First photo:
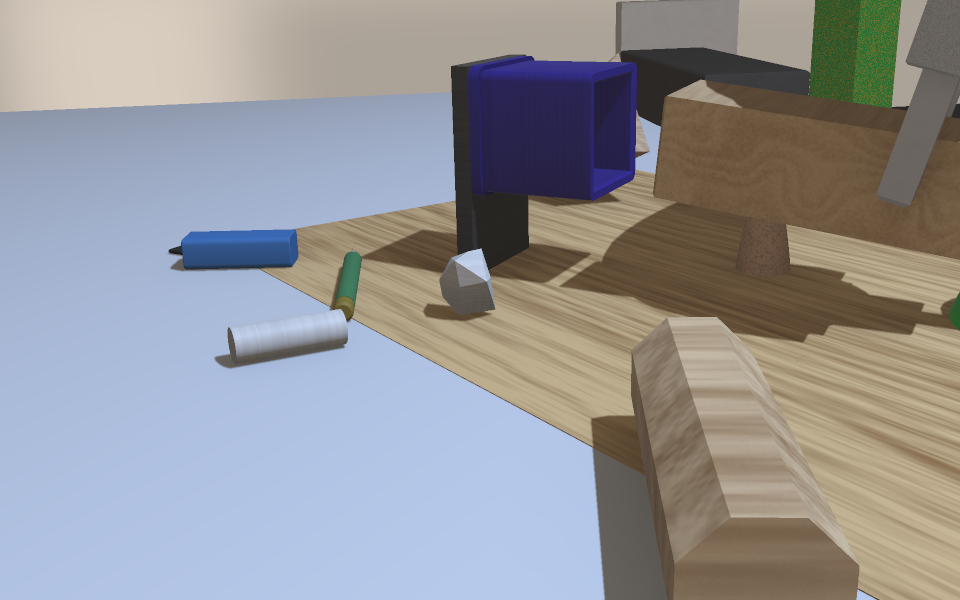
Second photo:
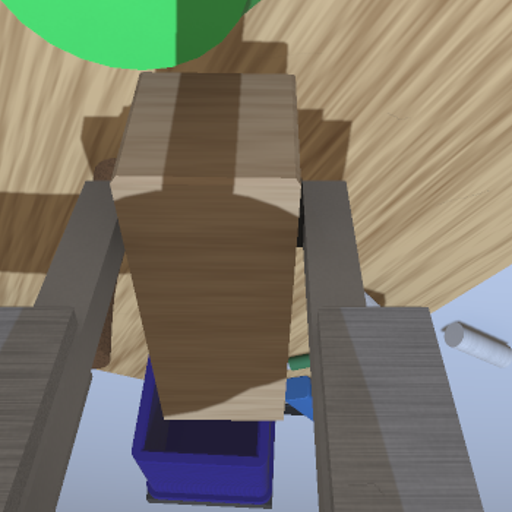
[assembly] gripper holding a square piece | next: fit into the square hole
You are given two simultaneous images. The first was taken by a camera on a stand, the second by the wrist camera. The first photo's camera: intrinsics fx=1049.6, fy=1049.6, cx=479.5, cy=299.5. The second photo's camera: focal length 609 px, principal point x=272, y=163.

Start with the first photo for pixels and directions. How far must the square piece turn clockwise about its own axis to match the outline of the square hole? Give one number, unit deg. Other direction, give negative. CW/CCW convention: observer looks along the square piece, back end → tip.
3
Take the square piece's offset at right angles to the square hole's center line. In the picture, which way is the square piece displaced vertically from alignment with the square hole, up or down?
Down
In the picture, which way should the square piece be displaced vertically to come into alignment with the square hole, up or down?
Up
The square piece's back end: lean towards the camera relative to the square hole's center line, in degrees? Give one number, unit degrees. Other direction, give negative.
0
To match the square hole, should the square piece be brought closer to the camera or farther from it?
Farther
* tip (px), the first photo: x=675, y=136
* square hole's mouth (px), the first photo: x=614, y=129
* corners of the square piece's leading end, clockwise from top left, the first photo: x=664, y=97, x=696, y=82, x=684, y=171, x=652, y=193
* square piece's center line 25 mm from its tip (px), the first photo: x=734, y=147
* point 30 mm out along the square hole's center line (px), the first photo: x=681, y=133
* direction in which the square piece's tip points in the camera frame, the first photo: [-0.87, -0.24, 0.43]
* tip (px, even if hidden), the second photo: x=227, y=366
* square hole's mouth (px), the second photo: x=206, y=394
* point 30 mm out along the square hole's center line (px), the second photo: x=199, y=365
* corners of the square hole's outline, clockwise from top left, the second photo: x=161, y=340, x=262, y=345, x=256, y=454, x=143, y=448
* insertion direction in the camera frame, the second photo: [0.00, 0.64, 0.76]
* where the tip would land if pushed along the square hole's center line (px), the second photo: x=231, y=395
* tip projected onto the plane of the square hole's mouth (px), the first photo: x=605, y=133
